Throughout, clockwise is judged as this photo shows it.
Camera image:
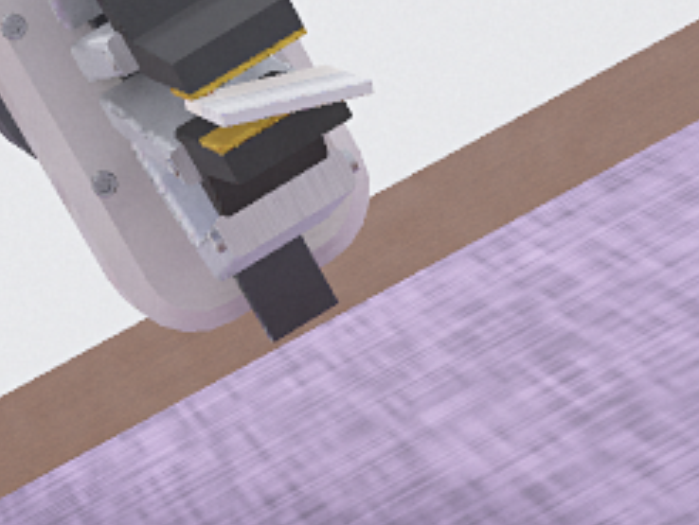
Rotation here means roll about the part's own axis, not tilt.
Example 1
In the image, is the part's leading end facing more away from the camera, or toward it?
Toward

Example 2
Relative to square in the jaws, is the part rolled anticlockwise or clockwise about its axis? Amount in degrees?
18.0° clockwise
